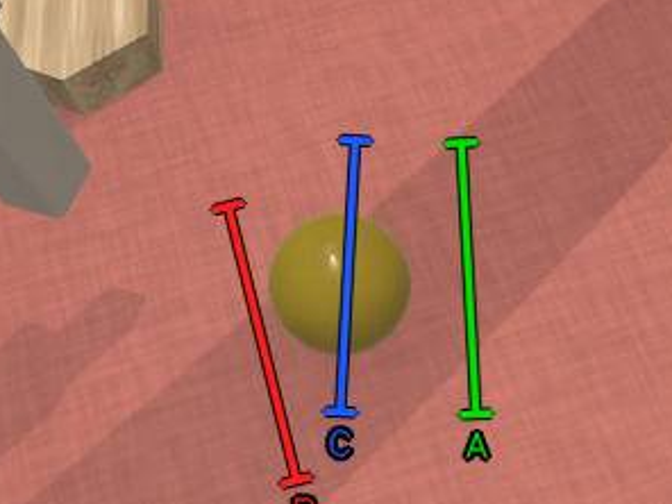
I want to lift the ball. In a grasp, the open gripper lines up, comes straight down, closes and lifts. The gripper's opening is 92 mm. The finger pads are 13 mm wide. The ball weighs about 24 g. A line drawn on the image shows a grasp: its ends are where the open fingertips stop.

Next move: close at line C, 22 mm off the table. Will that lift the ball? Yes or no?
Yes
